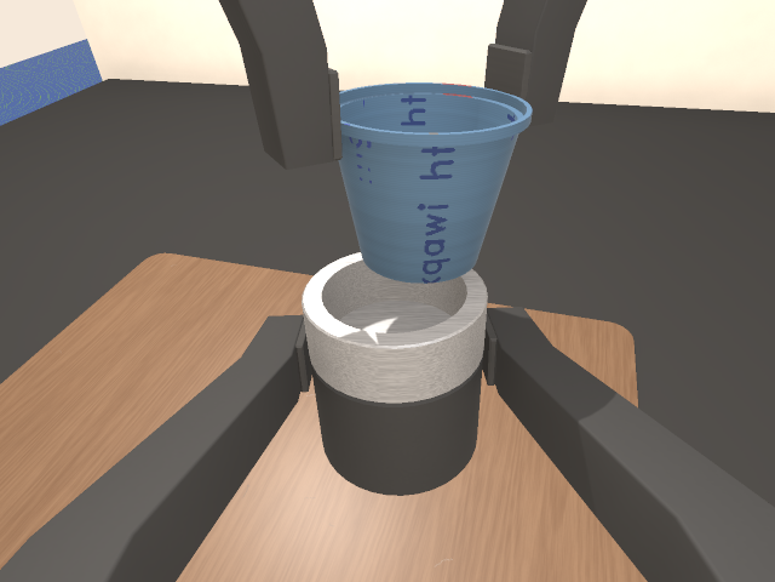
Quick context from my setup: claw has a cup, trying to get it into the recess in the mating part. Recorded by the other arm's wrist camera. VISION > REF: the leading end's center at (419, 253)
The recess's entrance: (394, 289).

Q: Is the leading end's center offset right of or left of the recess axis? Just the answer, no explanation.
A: right
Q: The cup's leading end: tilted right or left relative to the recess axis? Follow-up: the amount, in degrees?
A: left, 2°
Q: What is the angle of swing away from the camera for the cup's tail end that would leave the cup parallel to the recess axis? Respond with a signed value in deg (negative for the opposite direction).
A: 0
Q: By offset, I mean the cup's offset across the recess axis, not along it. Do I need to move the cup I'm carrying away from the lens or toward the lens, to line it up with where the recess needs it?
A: I need to move it toward the lens.
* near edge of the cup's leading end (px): (421, 283)
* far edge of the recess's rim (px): (394, 255)
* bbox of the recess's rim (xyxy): [321, 255, 467, 333]
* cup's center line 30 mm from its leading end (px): (424, 123)
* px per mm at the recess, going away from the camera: 2.4
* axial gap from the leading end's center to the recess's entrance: 0.0039 m
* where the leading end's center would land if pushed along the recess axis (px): (419, 267)
